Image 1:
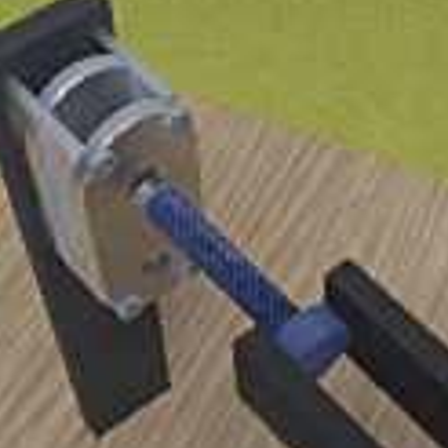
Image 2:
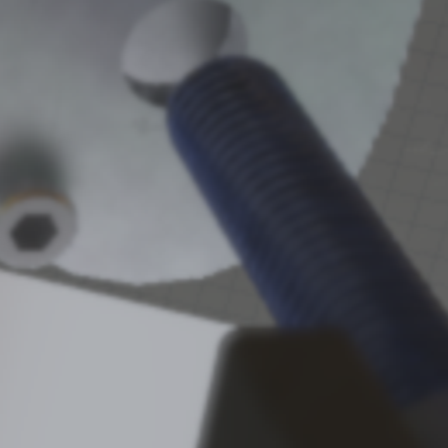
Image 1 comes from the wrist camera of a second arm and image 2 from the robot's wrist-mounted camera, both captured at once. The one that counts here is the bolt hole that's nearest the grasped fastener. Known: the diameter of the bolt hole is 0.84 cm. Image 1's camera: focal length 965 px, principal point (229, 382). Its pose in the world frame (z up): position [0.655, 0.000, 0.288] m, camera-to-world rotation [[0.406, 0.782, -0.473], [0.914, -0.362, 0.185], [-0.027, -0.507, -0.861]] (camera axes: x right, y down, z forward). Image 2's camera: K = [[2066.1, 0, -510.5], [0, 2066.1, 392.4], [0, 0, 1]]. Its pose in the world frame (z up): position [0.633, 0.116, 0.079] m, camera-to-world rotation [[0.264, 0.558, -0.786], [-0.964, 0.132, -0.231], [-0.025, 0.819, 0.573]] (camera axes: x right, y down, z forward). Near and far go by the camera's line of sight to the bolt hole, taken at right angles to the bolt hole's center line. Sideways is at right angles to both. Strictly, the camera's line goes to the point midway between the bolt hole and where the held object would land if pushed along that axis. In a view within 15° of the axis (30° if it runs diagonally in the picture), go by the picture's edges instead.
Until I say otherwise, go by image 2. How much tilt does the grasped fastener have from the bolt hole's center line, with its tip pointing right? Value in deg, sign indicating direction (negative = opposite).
0.0
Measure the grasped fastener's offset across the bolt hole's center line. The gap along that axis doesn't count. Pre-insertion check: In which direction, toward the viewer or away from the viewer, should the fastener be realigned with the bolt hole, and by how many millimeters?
Toward the viewer, 1.4 mm
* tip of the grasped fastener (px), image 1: (159, 202)
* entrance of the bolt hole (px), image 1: (147, 185)
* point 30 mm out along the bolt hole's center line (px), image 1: (239, 275)
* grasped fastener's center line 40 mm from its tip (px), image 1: (290, 328)
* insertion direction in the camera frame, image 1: [-0.63, -0.66, 0.41]
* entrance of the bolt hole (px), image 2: (184, 53)
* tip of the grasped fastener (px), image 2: (223, 106)
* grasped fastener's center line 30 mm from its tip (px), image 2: (388, 364)
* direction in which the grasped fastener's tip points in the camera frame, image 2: [0.00, -0.57, 0.82]
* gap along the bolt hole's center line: 6.0 mm
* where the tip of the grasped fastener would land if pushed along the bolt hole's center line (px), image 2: (197, 66)
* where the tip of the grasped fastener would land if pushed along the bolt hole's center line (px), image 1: (142, 184)
